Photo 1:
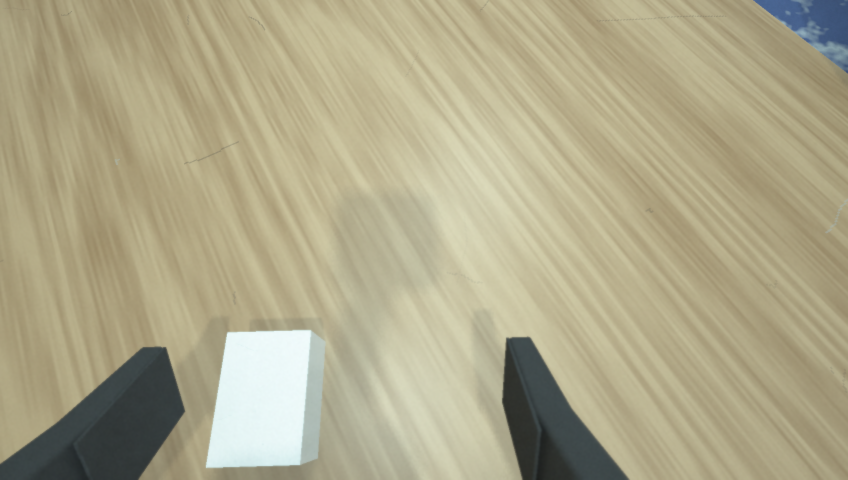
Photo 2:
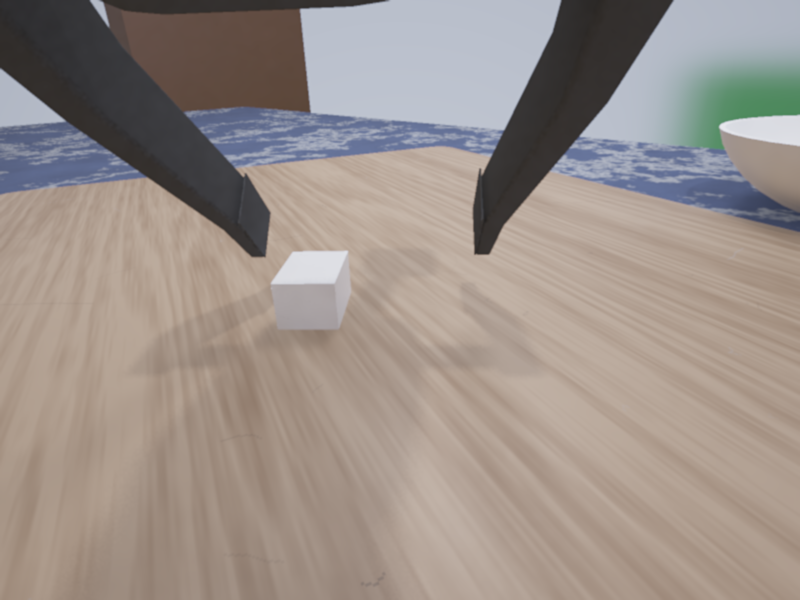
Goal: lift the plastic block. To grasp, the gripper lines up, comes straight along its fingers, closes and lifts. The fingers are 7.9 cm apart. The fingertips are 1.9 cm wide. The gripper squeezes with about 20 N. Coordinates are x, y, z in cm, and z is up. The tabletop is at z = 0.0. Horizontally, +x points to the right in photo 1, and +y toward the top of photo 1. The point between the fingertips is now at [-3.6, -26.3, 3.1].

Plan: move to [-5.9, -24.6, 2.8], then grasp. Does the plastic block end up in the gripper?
No.
